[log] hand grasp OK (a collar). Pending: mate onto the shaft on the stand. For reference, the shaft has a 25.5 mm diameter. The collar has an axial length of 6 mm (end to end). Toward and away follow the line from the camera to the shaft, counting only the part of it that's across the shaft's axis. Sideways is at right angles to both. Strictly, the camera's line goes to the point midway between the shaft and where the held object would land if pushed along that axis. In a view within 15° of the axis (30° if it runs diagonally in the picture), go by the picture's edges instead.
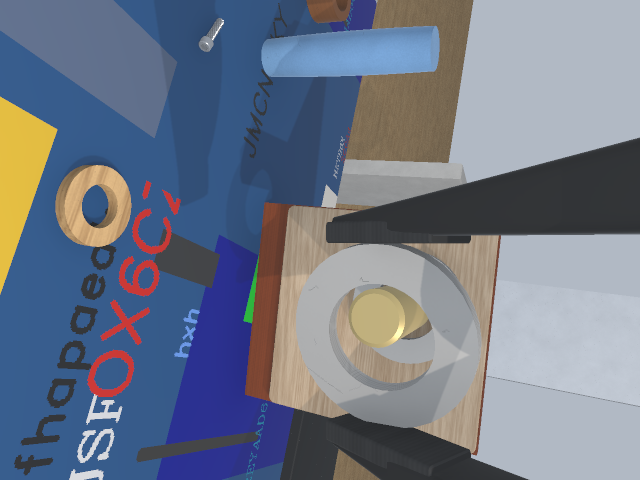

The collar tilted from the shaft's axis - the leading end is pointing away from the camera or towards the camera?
Towards

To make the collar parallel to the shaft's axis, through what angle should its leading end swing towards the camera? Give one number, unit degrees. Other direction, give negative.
-8

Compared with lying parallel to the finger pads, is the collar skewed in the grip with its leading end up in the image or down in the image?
Up

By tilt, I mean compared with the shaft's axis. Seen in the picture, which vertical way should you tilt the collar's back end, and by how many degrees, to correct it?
Up, 9°

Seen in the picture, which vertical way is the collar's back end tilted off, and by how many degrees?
Down, 9°

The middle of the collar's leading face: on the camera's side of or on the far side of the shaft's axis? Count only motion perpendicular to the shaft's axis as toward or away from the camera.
Camera's side

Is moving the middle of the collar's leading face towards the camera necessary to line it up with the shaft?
No

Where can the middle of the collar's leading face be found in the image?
(385, 331)

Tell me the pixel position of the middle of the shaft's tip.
(374, 318)

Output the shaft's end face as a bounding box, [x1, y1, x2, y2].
[351, 293, 399, 343]

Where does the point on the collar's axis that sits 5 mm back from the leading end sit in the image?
(380, 337)

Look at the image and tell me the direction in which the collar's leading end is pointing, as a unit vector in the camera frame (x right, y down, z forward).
[0.44, -0.17, 0.88]

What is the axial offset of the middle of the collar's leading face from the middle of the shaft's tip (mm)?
47 mm

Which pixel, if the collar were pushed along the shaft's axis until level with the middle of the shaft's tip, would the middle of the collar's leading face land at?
(416, 316)

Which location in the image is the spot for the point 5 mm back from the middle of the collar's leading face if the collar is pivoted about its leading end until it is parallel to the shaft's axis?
(381, 333)
